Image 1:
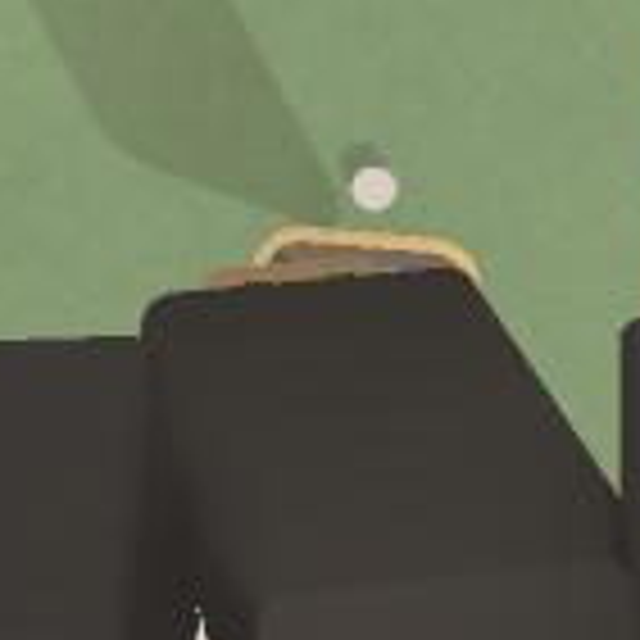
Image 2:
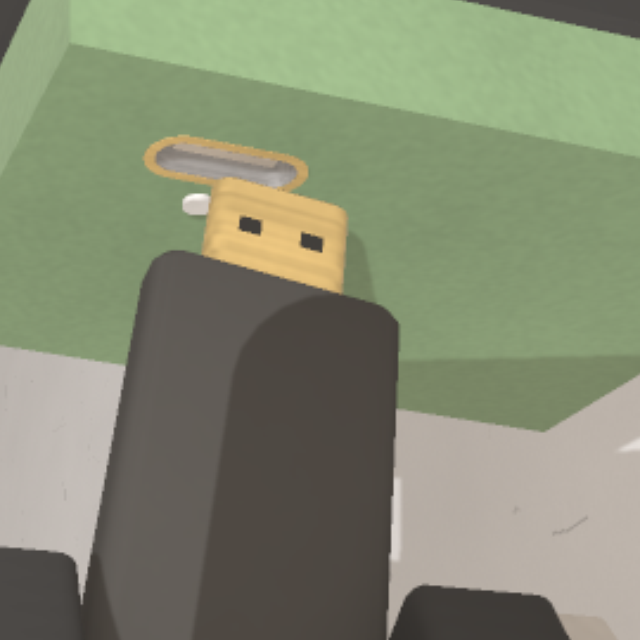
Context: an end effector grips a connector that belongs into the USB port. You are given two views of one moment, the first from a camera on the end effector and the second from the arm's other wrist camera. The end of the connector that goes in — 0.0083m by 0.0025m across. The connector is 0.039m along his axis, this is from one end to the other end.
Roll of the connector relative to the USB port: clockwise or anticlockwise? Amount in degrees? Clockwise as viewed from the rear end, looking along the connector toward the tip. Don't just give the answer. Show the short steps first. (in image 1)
Across its tip, its midline runs from [198, 296] to [381, 279]
Matched to the USB port, that would run from [198, 284] to [380, 290]
So it's rolled about 8° anticlockwise
Answer: Anticlockwise, 8°
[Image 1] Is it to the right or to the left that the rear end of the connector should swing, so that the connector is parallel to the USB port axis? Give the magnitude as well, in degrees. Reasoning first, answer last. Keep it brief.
Tip at [290, 287]
30 mm back along its center line: [400, 535]
If it were straight, that would be at [225, 533]
The difference has a component of 171.9 px to the right
At about 29.33 px/mm, that's 171.9 / 29.33 = 5.9 mm
Its rear end leans asin(5.9 / 30) = 11° that way, so its tip points to the left
Answer: Left, 11°
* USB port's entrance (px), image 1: [365, 281]
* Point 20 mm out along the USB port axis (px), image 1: [341, 426]
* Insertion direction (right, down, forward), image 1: [-0.01, -0.16, 0.99]
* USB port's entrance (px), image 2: [226, 165]
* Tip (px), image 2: [279, 199]
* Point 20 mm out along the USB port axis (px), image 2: [254, 487]
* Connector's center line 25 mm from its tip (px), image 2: [232, 610]
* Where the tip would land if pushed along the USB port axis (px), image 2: [276, 174]
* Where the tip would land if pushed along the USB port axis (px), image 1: [293, 276]
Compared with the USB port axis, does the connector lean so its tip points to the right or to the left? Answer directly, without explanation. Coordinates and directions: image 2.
Right
